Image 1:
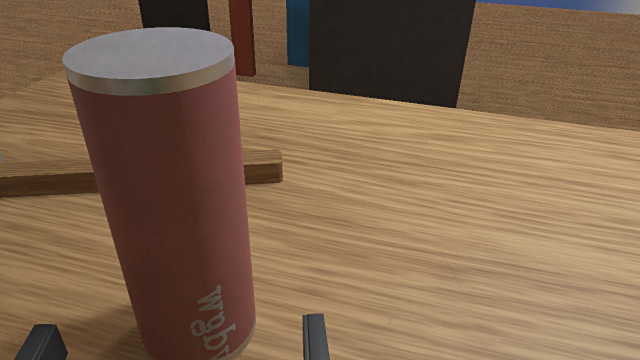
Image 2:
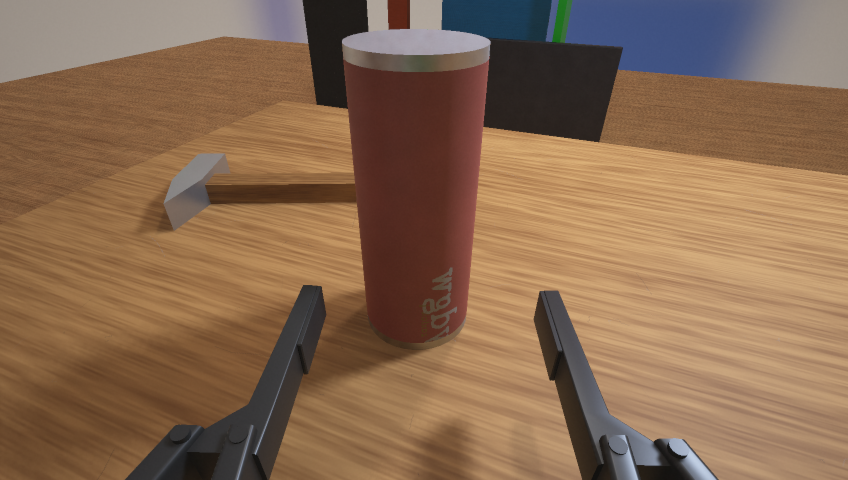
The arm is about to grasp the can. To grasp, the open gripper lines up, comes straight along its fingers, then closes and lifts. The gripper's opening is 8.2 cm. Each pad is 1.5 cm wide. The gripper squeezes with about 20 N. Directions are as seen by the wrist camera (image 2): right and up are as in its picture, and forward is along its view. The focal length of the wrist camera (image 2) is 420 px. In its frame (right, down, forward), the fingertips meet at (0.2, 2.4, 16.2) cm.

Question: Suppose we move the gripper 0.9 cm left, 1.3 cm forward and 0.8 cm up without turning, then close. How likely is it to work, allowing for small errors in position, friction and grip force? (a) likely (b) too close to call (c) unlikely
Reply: c
